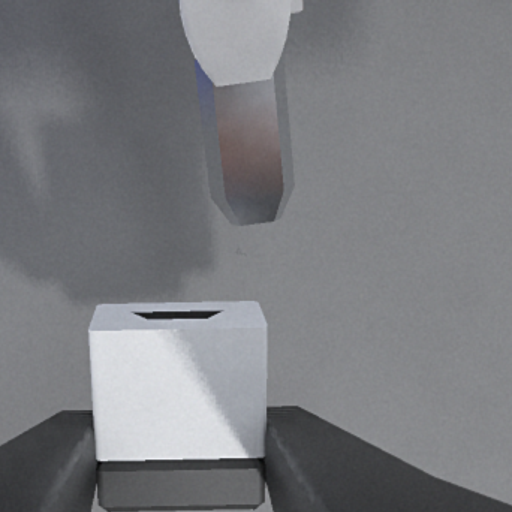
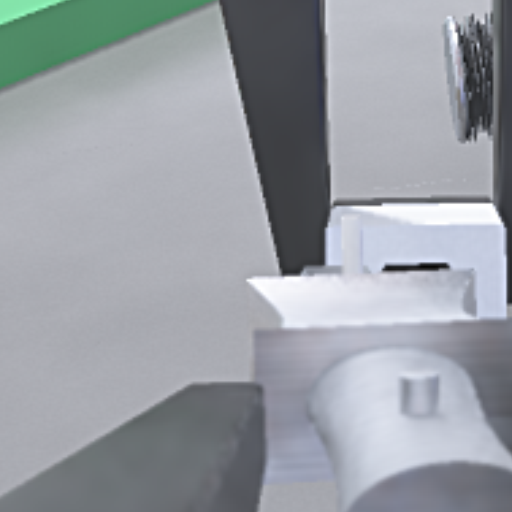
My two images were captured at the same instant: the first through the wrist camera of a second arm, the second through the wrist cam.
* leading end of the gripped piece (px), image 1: (256, 222)
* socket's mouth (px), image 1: (177, 315)
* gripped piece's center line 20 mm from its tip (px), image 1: (237, 36)
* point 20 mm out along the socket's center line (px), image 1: (174, 146)
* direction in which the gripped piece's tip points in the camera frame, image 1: [0.13, 0.94, 0.31]
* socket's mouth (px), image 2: (416, 279)
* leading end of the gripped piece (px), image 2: (333, 272)
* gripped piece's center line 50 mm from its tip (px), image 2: (386, 391)
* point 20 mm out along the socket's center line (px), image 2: (421, 316)
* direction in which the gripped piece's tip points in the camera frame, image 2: [-0.11, -0.20, 0.97]
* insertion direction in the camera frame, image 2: [0.00, -0.21, 0.98]
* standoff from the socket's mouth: 11.6 mm
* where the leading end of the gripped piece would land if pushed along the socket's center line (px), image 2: (336, 253)
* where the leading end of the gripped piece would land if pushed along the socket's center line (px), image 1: (255, 320)

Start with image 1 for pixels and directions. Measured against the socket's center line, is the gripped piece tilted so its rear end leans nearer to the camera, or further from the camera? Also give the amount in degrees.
nearer, 0.6°

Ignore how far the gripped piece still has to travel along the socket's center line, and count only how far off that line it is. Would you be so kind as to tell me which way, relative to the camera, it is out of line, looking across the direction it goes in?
Toward the camera

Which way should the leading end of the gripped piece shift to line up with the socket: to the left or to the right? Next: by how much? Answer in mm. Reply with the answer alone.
left, 9.4 mm

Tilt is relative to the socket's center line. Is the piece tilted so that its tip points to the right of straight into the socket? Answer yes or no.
yes

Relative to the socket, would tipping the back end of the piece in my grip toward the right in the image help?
Yes
